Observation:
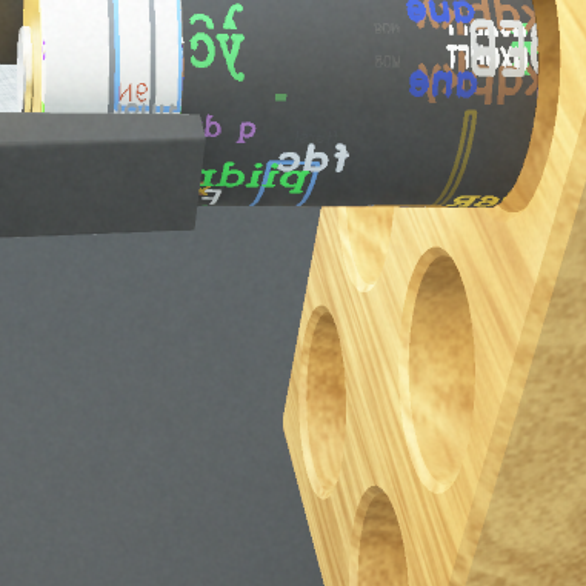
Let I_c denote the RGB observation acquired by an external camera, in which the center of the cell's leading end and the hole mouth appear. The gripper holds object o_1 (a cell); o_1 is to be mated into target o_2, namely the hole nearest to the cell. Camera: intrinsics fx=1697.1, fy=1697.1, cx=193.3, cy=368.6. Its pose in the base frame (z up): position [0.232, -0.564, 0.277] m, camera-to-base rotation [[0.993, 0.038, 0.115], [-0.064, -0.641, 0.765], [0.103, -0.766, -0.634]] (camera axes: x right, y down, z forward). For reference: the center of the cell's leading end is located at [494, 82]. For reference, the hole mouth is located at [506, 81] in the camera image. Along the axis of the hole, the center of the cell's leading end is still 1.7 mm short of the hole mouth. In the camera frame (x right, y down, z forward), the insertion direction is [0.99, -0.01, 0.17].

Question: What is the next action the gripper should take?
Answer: It's lined up and straight, so push it straight in.
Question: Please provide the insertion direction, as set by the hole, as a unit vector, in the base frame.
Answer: [1.00, 0.07, 0.00]
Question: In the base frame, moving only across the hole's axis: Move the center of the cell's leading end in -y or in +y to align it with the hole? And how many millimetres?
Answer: 0 mm
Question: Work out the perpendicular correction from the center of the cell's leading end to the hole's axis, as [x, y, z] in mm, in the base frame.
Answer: [0.0, 0.0, 0.2]
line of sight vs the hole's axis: 70.0°
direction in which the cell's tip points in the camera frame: [0.98, -0.01, 0.17]
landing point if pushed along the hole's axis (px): [506, 82]
